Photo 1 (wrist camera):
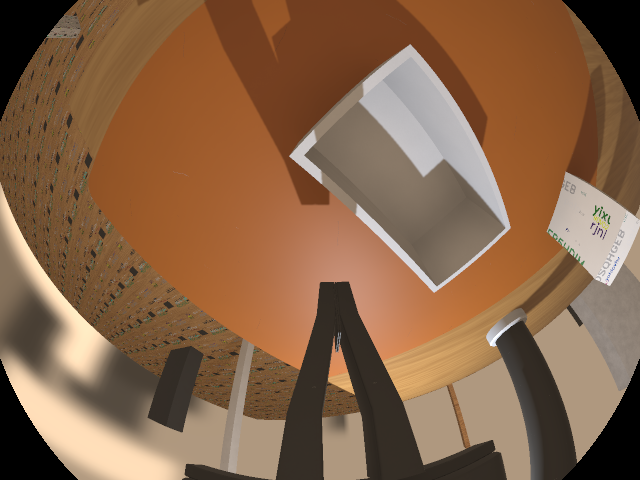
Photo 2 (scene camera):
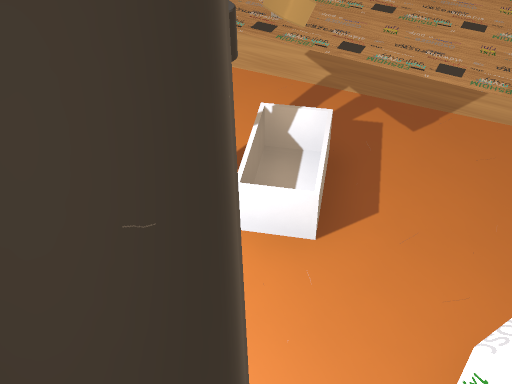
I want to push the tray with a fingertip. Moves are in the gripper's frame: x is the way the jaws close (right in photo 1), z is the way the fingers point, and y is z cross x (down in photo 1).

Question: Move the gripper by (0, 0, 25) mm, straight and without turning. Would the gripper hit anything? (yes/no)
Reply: no

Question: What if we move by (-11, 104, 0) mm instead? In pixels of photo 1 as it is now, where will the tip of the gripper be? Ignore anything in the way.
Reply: (317, 364)

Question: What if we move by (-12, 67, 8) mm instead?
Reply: (315, 339)

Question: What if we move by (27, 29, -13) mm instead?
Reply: (372, 334)

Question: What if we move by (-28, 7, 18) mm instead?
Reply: (291, 283)
